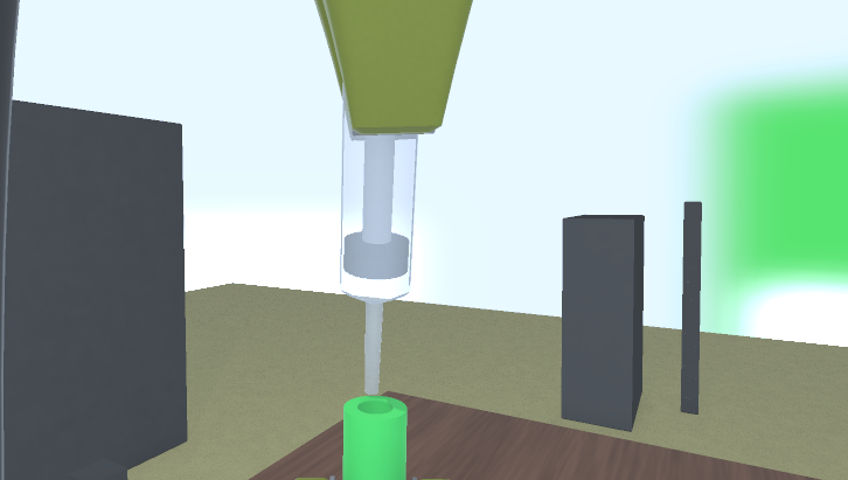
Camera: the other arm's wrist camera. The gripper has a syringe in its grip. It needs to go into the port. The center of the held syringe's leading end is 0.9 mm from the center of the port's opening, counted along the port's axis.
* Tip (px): [371, 391]
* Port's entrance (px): [375, 407]
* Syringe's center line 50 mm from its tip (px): [379, 161]
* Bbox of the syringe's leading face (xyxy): [364, 387, 378, 395]
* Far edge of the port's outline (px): [375, 400]
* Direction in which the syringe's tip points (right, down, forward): [-0.02, 0.97, 0.25]
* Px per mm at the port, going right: 4.9
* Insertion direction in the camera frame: [-0.01, 1.00, 0.04]
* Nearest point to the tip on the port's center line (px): [375, 402]
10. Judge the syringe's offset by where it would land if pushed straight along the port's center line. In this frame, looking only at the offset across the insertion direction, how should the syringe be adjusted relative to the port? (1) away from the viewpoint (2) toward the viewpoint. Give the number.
2
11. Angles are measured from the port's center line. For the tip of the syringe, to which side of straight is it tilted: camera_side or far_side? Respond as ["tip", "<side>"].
["tip", "far_side"]
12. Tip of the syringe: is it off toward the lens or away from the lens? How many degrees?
Away from the lens, 12.3°
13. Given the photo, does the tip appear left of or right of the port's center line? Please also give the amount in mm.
Left, 1 mm
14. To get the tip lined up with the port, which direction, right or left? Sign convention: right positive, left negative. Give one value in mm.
1
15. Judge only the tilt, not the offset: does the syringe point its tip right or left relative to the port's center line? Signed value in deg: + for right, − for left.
-1.1
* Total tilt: 12.4 degrees
